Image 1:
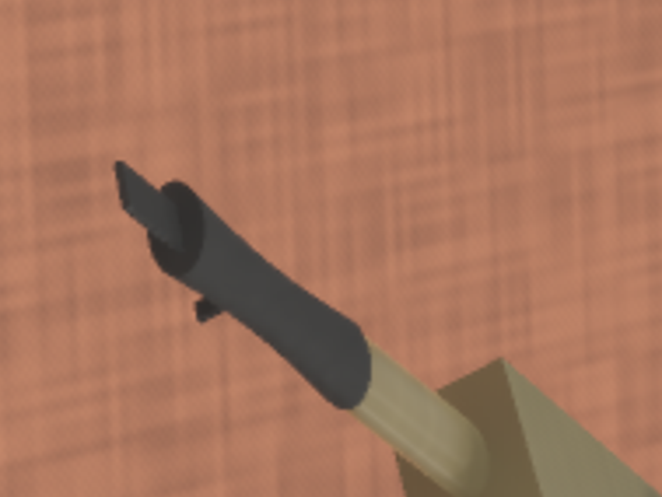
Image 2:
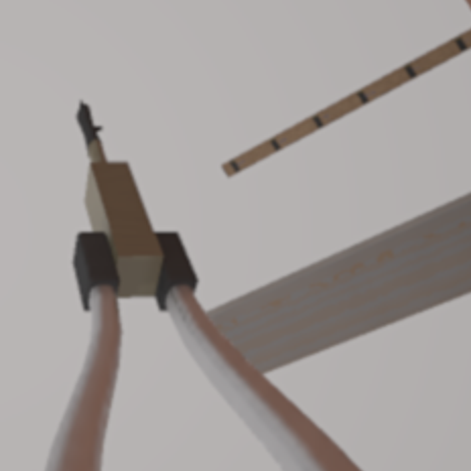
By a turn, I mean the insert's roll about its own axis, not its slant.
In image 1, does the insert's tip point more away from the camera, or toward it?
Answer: toward
